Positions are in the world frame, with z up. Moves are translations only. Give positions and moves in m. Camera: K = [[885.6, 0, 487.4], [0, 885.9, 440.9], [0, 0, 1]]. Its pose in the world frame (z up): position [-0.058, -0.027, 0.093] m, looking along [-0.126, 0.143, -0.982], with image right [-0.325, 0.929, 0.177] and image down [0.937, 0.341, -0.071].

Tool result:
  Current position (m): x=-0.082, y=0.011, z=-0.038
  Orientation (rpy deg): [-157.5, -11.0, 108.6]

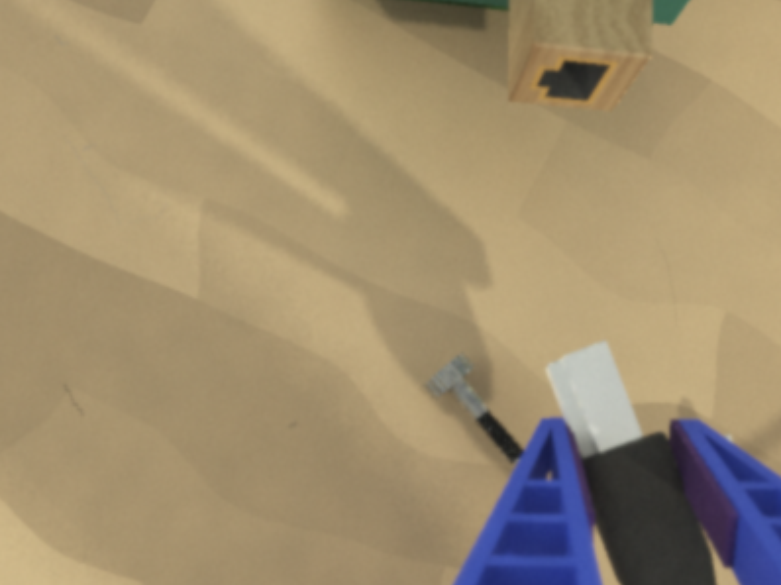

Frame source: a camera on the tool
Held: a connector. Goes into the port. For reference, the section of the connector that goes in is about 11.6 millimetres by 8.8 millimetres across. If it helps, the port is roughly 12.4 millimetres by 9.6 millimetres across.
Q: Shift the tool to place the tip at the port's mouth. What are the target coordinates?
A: x=-0.124, y=-0.003, z=-0.042
